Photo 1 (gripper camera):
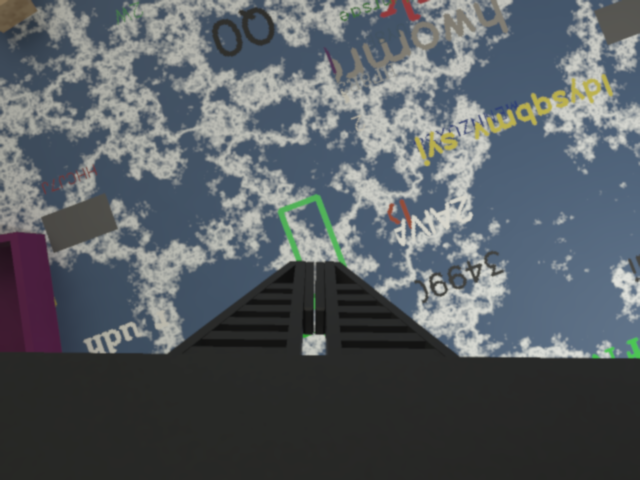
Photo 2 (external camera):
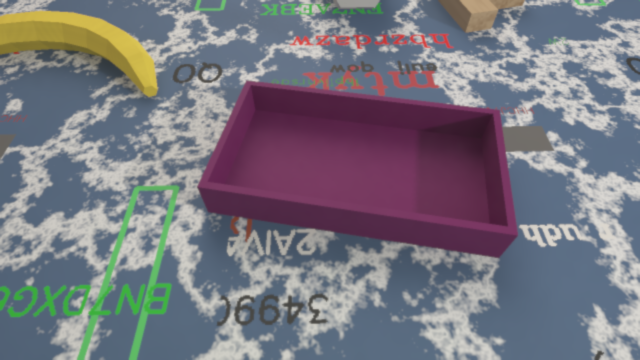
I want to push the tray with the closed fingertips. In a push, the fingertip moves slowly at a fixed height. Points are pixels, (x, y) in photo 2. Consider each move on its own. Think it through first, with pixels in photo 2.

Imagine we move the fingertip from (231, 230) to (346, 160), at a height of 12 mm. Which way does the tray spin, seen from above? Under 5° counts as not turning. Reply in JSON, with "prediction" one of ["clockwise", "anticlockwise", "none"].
Center of mass: (358, 164)
Looking along the push, its line passes 3 mm left of the center of mass.
The fingertip meets that side 42° from head-on, so it slides along it, and the force ends up left of the center of mass.
That turns it clockwise.
Answer: {"prediction": "clockwise"}

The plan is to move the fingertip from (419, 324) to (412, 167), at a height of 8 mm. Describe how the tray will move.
Center of mass: (358, 164)
Looking along the push, its line passes 31 mm right of the center of mass.
Pushing on the right turns it counterclockwise.
Answer: It slides, and turns counterclockwise by about 25° (seen from above).

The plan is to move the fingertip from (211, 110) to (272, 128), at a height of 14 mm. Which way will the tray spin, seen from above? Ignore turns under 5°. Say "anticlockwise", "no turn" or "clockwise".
Center of mass: (358, 164)
Looking along the push, its line passes 1 mm left of the center of mass.
That leaves almost no lever to turn it.
Answer: no turn

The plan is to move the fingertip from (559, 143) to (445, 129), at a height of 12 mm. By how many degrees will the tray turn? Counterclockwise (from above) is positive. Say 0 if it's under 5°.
Center of mass: (358, 164)
Looking along the push, its line passes 33 mm right of the center of mass.
Pushing on the right turns it counterclockwise.
Answer: 9

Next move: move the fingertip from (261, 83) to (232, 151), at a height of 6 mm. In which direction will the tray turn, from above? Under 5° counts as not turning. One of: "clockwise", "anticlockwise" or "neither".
Center of mass: (358, 164)
Looking along the push, its line passes 75 mm right of the center of mass.
Pushing on the right turns it counterclockwise.
Answer: anticlockwise

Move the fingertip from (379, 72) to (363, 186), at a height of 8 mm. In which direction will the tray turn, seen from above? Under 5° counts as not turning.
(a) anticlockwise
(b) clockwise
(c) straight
Center of mass: (358, 164)
Looking along the push, its line passes 5 mm left of the center of mass.
Pushing on the left turns it clockwise.
Answer: b

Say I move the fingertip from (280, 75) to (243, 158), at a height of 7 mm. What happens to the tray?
Center of mass: (358, 164)
Looking along the push, its line passes 66 mm right of the center of mass.
Pushing on the right turns it counterclockwise.
Answer: It slides, and turns counterclockwise by about 35° (seen from above).

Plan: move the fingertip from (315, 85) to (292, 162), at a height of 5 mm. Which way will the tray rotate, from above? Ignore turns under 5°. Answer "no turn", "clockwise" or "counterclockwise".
Center of mass: (358, 164)
Looking along the push, its line passes 38 mm right of the center of mass.
Pushing on the right turns it counterclockwise.
Answer: counterclockwise
